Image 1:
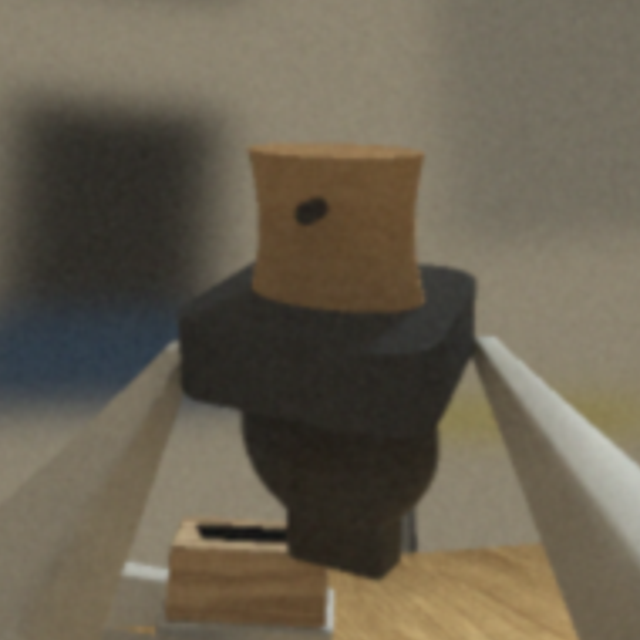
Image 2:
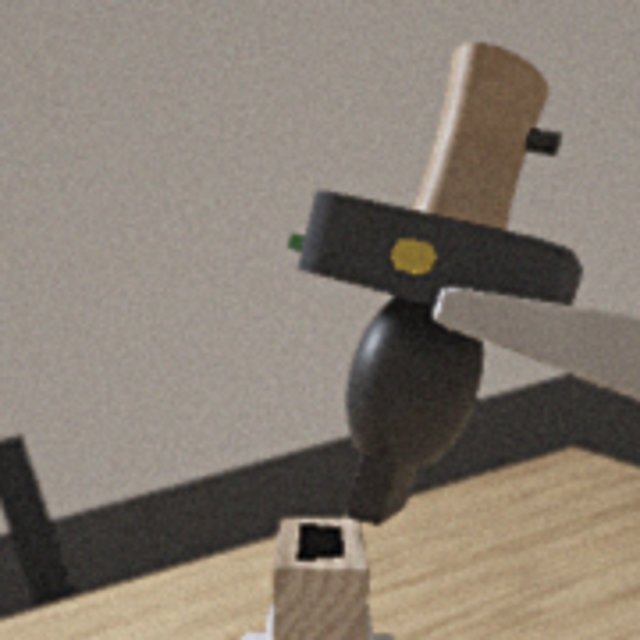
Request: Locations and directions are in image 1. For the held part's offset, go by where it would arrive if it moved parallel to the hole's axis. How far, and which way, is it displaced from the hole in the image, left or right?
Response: 16.5 mm right
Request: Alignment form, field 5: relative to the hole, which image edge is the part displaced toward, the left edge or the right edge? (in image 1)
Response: Right edge
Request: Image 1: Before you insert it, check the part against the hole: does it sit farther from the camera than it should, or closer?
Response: Closer
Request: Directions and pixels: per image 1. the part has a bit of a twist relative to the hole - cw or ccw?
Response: cw
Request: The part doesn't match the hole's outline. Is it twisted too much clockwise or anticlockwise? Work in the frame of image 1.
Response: clockwise
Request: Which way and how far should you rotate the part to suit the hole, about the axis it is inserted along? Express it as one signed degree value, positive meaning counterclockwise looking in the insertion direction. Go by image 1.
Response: +22°
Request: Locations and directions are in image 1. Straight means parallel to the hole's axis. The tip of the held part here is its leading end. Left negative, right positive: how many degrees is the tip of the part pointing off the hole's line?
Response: 4°
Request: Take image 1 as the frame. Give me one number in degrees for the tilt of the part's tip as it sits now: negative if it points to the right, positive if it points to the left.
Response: -4°
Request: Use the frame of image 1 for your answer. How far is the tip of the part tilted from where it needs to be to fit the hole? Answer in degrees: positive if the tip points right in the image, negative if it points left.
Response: +4°
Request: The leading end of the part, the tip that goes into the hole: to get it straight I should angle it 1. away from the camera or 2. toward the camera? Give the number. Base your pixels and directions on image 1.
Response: 2
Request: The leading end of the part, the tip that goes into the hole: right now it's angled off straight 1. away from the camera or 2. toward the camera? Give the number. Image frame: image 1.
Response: 1
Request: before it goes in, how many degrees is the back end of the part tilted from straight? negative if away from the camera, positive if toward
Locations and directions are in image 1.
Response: +14°
